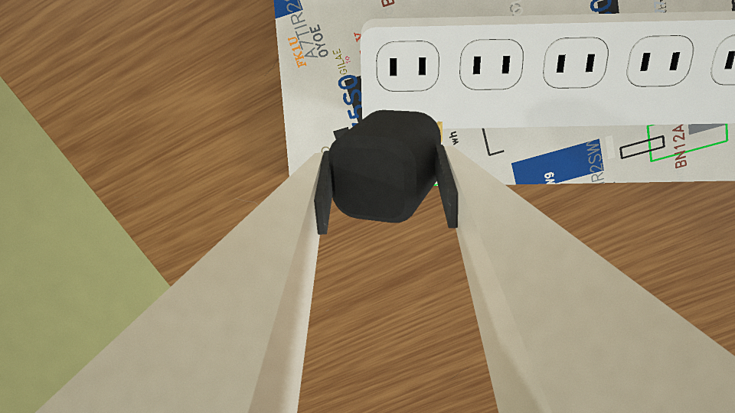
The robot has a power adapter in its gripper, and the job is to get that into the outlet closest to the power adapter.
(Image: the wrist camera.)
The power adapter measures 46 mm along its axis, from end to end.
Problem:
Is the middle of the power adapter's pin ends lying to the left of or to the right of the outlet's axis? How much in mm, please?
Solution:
0 mm
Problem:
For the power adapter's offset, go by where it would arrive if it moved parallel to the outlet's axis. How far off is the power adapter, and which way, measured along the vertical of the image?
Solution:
2 mm toward the bottom
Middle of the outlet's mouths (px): (407, 66)
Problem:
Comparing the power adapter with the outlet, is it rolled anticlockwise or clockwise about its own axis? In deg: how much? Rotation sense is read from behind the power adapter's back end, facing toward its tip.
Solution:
Anticlockwise, 2 deg
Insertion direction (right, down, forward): [0.01, -0.45, 0.90]
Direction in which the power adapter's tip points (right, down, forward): [0.36, -0.40, 0.84]
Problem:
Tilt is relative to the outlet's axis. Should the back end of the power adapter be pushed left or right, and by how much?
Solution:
Right, 21°
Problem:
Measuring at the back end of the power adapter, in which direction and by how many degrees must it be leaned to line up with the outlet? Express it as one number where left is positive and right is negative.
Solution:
-21°
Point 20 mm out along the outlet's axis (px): (410, 78)
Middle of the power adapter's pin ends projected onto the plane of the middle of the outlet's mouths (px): (407, 70)
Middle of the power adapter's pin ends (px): (421, 129)
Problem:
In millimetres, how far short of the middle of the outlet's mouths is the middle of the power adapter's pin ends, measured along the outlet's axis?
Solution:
Unclear when looking along the axis: probably 67 to 94 mm. A look from the side would help.
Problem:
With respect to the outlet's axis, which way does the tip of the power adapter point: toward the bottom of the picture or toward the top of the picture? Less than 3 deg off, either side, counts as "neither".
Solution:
neither
